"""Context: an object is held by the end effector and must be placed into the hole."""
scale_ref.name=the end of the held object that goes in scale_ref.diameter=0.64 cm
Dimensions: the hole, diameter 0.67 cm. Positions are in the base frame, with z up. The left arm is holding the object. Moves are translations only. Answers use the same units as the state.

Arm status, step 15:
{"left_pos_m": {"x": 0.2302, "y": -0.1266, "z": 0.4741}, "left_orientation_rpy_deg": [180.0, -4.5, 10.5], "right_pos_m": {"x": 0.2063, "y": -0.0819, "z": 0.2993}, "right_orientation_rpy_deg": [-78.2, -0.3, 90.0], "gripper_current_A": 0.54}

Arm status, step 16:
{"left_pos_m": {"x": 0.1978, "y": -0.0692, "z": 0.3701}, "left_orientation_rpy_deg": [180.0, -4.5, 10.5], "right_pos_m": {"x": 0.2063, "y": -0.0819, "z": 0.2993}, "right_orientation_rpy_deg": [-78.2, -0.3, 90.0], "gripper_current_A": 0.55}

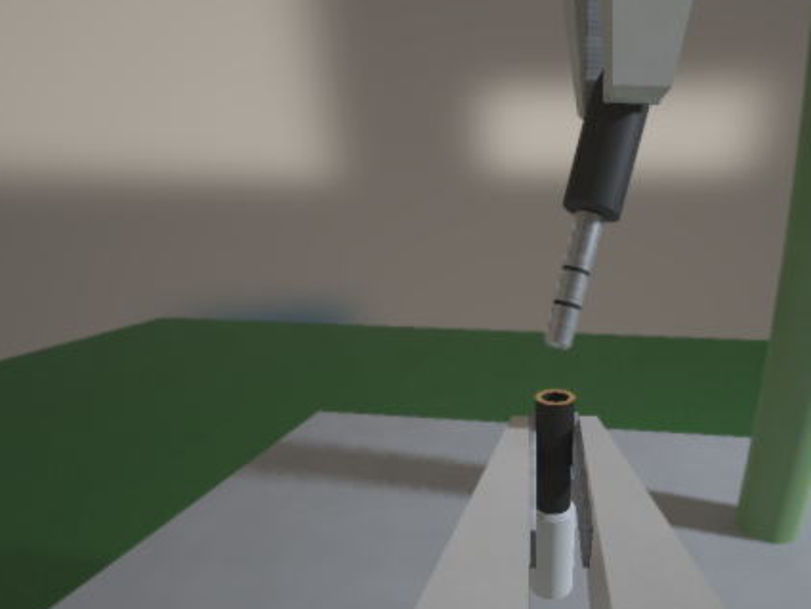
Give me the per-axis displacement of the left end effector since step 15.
{"x": -0.0324, "y": 0.0574, "z": -0.1040}
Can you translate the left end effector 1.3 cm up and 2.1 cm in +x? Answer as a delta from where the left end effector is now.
{"x": 0.0210, "y": 0.0000, "z": 0.0130}
